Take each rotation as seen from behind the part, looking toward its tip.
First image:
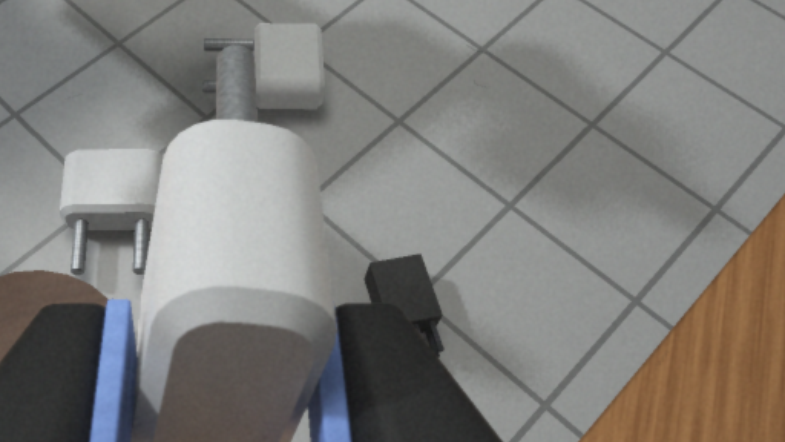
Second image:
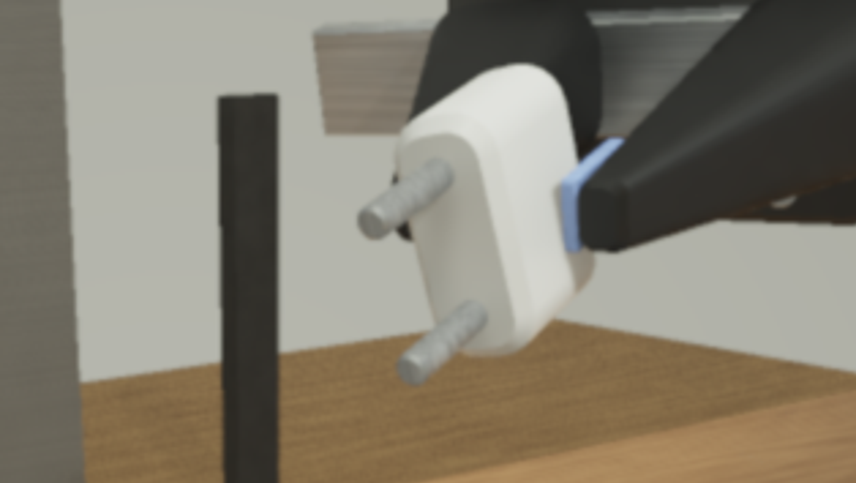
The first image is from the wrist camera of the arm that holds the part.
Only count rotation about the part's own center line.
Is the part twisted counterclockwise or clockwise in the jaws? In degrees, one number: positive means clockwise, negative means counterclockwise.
+10
